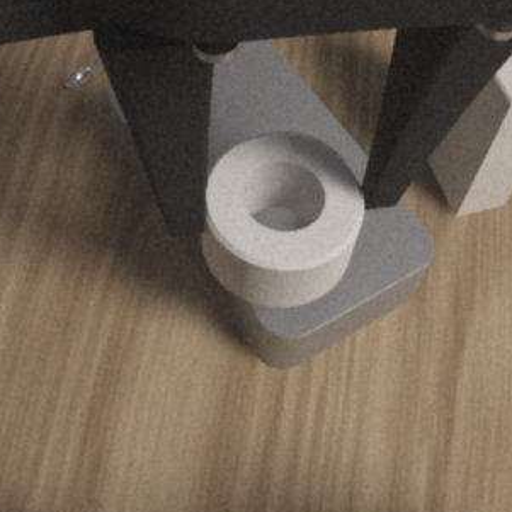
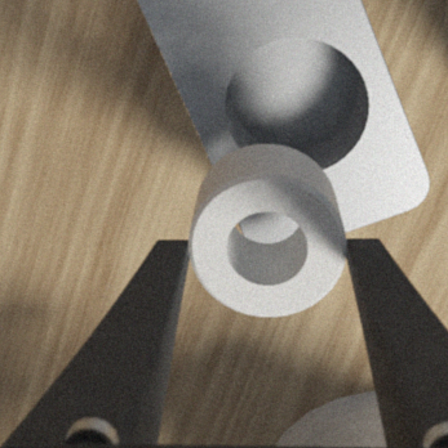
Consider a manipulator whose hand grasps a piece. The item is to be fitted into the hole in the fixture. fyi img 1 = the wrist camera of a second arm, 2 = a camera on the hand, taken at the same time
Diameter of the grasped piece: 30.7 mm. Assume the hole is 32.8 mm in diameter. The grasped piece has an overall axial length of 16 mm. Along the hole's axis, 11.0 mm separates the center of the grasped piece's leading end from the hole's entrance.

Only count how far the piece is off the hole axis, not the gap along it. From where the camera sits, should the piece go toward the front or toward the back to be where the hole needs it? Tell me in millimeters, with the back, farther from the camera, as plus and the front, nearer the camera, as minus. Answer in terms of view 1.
+21.0 mm
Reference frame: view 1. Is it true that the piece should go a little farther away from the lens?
Yes
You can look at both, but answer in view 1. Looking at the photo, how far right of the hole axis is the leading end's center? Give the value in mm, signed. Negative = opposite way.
-0.2
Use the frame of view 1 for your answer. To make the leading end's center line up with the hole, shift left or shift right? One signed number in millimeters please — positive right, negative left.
0.2
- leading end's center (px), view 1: (276, 239)
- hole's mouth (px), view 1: (286, 186)
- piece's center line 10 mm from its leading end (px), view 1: (281, 213)
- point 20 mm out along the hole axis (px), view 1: (294, 133)
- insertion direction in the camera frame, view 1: [-0.03, 0.44, 0.90]
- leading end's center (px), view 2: (266, 210)
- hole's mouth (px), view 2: (296, 107)
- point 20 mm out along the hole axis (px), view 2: (302, 138)
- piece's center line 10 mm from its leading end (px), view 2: (266, 233)
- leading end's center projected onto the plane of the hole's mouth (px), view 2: (266, 188)
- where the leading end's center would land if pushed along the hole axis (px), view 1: (272, 265)
